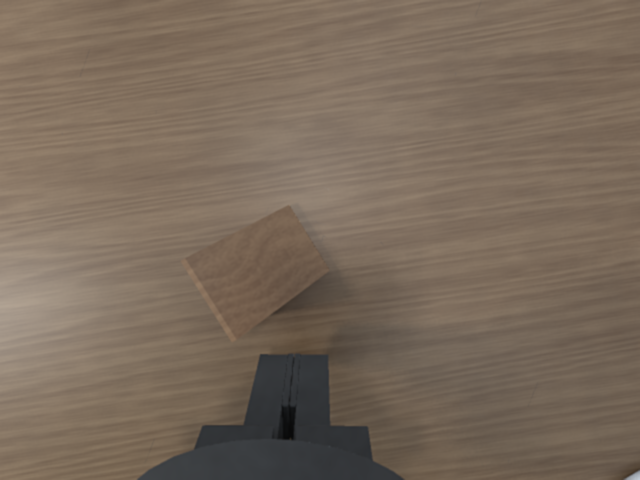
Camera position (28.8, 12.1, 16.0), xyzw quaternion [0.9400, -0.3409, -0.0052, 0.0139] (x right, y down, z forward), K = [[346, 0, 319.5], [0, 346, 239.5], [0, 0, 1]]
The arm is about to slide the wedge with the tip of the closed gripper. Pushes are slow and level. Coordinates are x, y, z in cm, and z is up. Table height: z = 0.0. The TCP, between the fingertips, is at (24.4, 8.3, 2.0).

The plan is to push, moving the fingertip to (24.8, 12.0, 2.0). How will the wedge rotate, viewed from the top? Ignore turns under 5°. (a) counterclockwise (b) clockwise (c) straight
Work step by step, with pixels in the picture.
The push goes from (294, 369) to (243, 294).
In the picture, it goes mostly up.
The center of mass is at (254, 272). Projected to the push's height, it's at (250, 274).
The push's line passes left of the center of mass.
Pushing up, left of the center of mass, turns it clockwise.
Answer: b

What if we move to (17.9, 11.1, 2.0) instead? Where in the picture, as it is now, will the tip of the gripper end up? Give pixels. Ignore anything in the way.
(129, 418)

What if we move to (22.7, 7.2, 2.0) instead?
(279, 416)

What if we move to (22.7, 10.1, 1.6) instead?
(237, 358)
